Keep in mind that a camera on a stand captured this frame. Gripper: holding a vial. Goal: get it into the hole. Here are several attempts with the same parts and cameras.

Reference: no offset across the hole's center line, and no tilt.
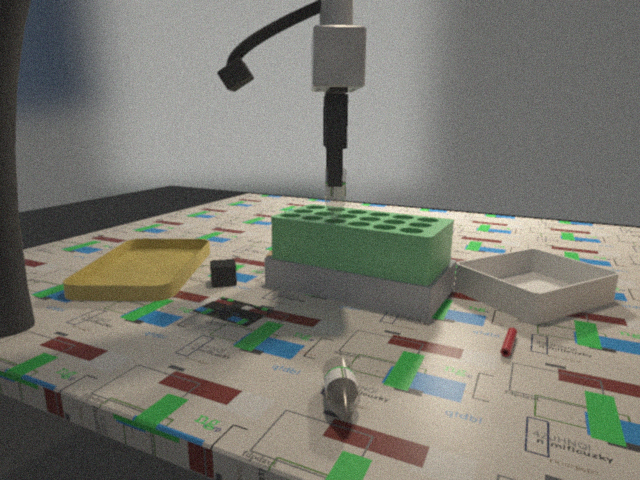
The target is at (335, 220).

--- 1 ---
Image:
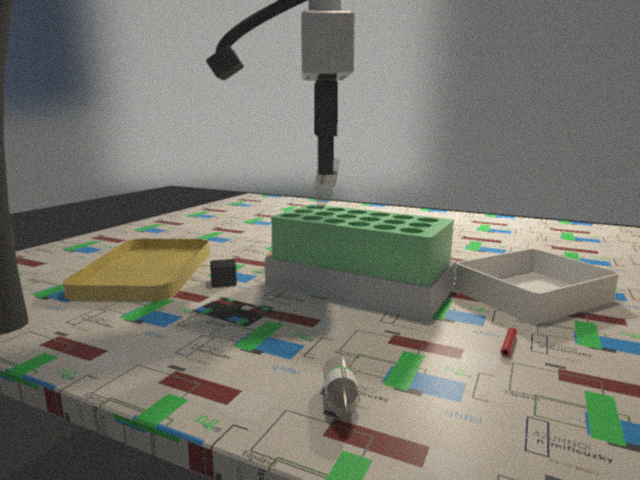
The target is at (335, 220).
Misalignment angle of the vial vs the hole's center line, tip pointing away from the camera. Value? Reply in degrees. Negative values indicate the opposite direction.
2
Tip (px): (320, 208)
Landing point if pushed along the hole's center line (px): (320, 220)

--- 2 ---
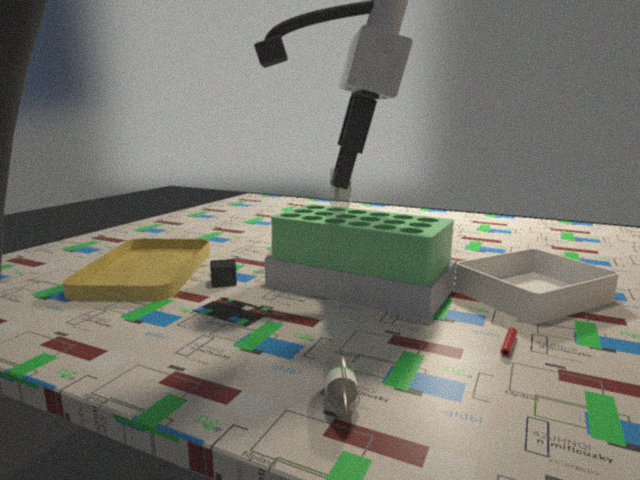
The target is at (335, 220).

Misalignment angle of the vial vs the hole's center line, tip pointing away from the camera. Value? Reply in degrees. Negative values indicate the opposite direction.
9
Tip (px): (339, 219)
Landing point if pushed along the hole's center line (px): (339, 220)

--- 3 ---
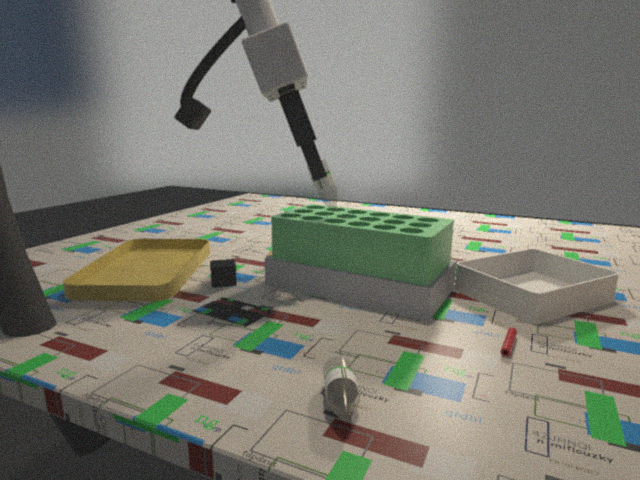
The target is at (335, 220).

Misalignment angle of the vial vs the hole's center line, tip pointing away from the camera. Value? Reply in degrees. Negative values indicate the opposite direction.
-1
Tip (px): (334, 210)
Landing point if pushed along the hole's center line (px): (334, 219)

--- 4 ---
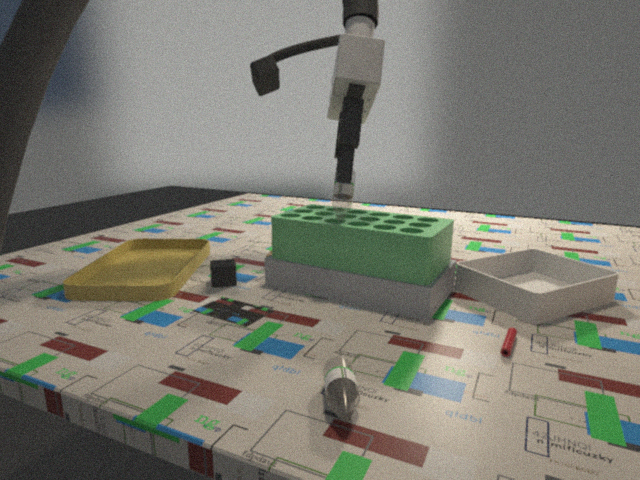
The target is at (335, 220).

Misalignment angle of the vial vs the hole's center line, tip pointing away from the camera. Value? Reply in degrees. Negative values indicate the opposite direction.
-25
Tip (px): (340, 221)
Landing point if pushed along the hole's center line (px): (340, 223)
